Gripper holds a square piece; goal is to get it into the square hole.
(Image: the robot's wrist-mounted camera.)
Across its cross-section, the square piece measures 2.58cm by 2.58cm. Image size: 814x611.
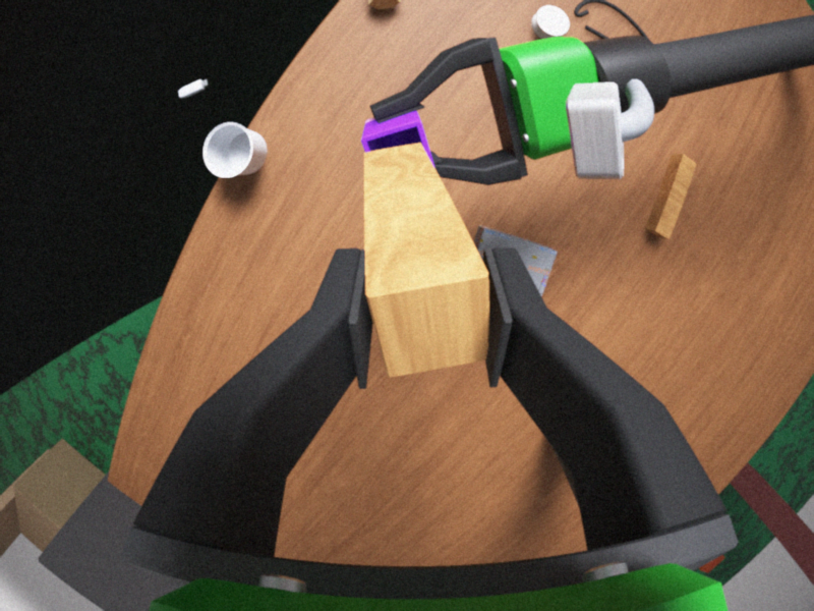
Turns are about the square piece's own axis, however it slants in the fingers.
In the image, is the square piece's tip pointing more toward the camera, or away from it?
away
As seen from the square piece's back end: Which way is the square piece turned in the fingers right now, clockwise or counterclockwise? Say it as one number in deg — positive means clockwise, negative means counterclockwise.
-8
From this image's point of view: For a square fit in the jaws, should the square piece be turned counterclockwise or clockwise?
clockwise
